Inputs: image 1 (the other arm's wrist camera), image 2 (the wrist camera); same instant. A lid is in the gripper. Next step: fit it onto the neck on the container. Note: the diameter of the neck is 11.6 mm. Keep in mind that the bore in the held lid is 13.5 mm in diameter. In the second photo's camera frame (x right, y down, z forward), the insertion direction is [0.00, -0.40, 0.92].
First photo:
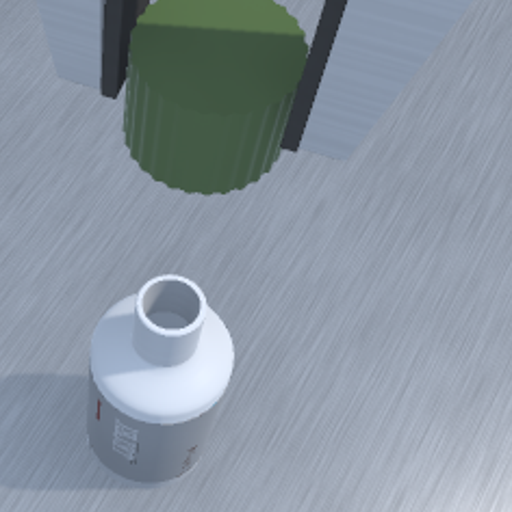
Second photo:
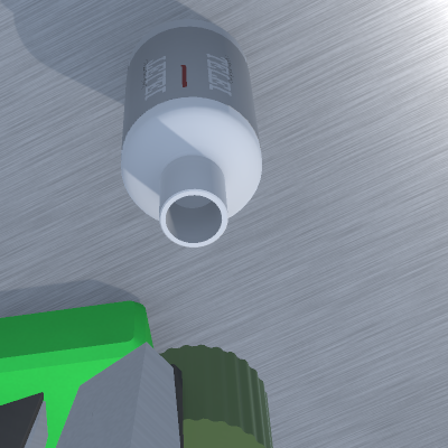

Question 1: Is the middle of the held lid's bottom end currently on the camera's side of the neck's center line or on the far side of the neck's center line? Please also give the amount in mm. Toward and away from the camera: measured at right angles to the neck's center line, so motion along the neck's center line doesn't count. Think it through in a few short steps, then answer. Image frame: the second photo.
The second photo: leading end at (194, 402), neck at (193, 219)
The first photo: leading end at (203, 130), neck at (171, 304)
Let g be the gap along the axis, d the offset away from the second photo's camera, and s the offset to the right in the second photo
s ≈ -0.8 mm
In the second photo it looks 24.2 mm out along the axis: 0.55 g + 0.84 d = 24.2
In the first photo it looks 21.4 mm out along the axis: 0.51 g - 0.62 d + 0.6 s = 21.4
Solving: g = 43.4 mm, d = 0.4 mm
So: Far side, 0.4 mm

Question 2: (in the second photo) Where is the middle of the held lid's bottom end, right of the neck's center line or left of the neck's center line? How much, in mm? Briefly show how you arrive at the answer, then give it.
Leading end at (194, 402), neck at (193, 219)
Gap along the axis ≈ 43.4 mm
Pushed straight on, it lands at (188, 221)
Its miss has a component of 5.0 px left
Scale that way ≈ 5.96 px/mm
Offset = 5.0 / 5.96 = 0.8 mm
So: Left, 0.8 mm
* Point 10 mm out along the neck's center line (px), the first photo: (177, 271)
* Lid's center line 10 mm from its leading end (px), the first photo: (214, 70)
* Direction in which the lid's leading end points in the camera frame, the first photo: [0.01, 0.45, 0.90]
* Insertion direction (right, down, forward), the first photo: [0.01, 0.44, 0.90]
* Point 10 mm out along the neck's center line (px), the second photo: (195, 254)
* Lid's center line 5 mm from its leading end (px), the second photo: (195, 429)
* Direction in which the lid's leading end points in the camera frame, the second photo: [0.00, -0.40, 0.92]
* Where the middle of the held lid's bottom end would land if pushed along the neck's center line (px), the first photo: (168, 308)
